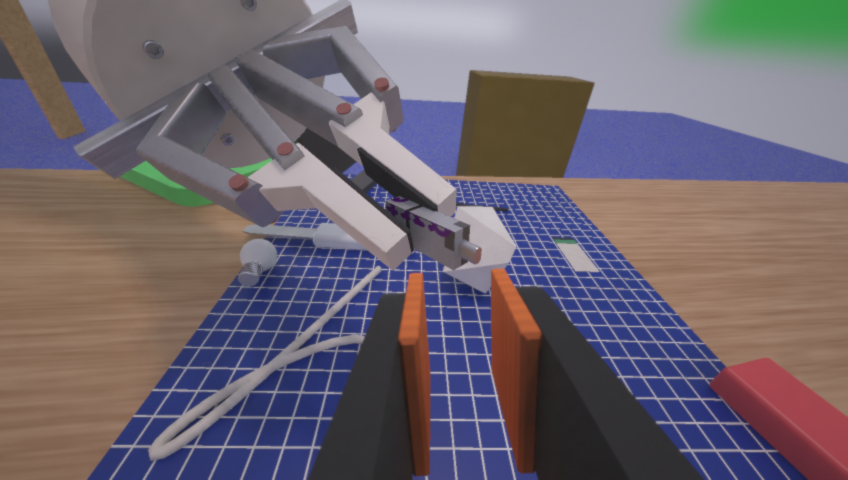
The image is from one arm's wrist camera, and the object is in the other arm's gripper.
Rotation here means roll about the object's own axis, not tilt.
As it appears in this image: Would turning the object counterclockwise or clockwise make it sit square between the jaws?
counterclockwise
